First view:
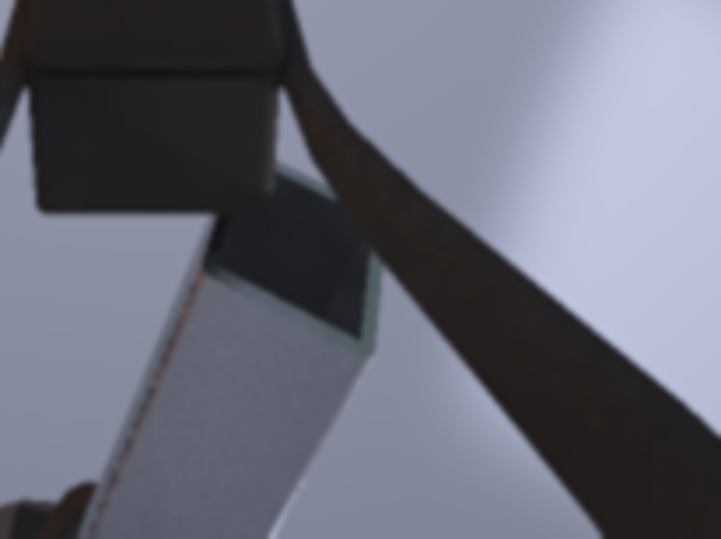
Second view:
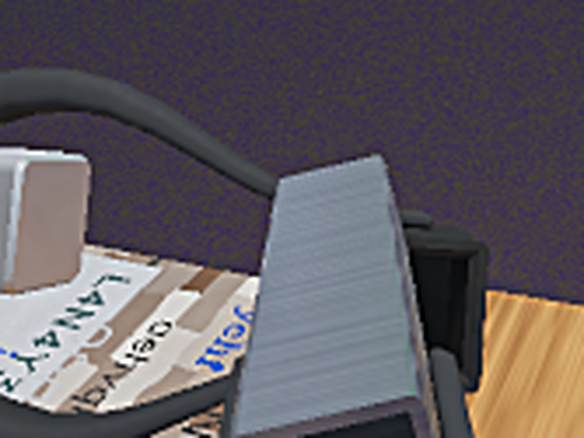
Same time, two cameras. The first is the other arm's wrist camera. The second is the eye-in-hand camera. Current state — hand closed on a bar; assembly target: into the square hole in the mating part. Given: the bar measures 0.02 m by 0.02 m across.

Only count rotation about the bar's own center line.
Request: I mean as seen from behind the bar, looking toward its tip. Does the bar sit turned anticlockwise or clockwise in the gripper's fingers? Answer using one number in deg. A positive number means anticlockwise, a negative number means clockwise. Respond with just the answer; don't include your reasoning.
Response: 13
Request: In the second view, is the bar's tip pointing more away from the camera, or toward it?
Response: away
